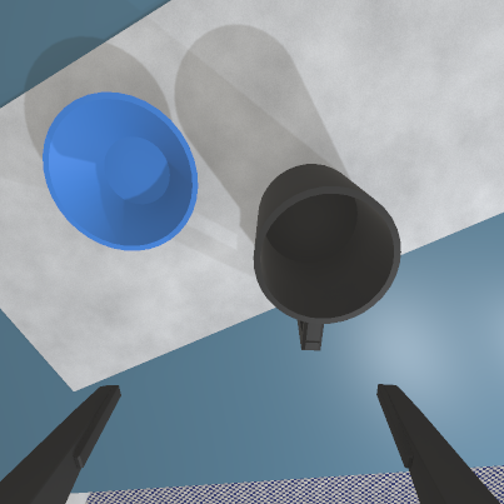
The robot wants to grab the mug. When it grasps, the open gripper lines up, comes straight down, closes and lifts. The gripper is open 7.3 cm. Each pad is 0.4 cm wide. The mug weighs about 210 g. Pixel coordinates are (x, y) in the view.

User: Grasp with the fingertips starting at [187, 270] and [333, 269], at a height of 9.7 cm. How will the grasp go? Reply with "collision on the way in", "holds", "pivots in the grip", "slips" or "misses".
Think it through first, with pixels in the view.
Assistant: Way in: clear.
Between the pads: nothing. They close 0.8 cm short of it.
Answer: misses
